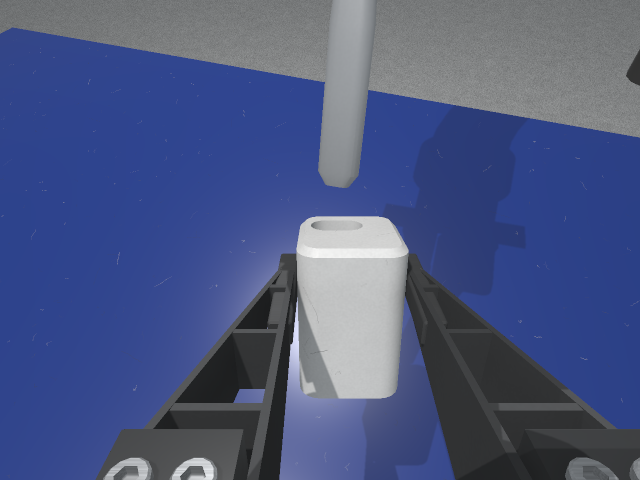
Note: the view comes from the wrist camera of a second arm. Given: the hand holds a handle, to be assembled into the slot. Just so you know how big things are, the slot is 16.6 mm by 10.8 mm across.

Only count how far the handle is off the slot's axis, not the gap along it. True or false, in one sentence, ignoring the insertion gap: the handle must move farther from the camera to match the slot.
False, it must not move farther from the camera.

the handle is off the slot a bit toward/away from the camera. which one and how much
away, 4.4 mm

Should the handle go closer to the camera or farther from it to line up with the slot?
Closer

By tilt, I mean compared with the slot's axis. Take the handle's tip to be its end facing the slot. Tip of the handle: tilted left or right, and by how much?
Left by 5°

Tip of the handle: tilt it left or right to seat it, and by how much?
Right by 5°

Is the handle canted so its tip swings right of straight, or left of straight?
Left
